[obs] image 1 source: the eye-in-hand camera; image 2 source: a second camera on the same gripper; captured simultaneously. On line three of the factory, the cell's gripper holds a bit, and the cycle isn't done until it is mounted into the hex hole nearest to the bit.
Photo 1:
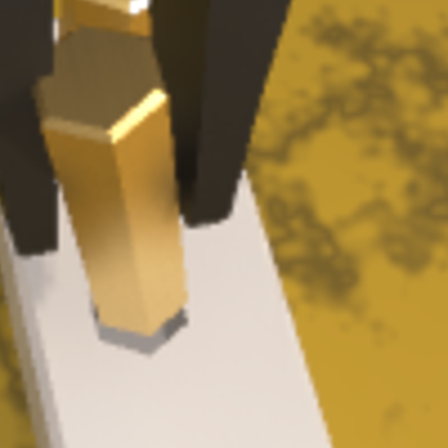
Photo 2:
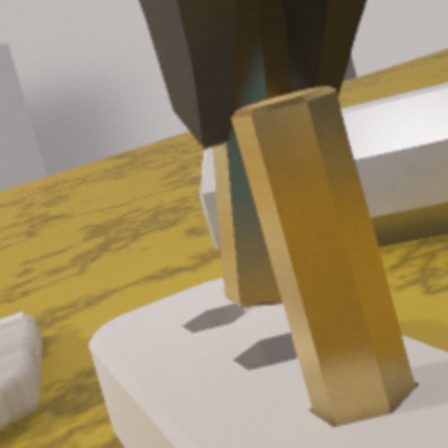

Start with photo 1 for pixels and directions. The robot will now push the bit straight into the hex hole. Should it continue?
Not yet. Swing the bit's upper end 10° to the right and 5° further from the camera, pivoting on its leading end. Shift the bit 0.7 mm further from the camera. Then guide it straight in.
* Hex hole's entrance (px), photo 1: (137, 307)
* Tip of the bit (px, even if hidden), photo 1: (138, 291)
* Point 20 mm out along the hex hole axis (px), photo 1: (170, 200)
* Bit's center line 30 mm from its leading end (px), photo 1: (103, 114)
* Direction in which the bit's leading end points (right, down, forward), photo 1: [0.01, 0.44, 0.90]
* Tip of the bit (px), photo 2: (267, 298)
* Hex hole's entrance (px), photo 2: (276, 349)
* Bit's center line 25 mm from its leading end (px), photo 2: (245, 45)
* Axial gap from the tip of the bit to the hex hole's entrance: 4.9 mm
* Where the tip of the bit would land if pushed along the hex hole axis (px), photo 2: (280, 345)
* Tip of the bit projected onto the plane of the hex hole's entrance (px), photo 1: (132, 313)
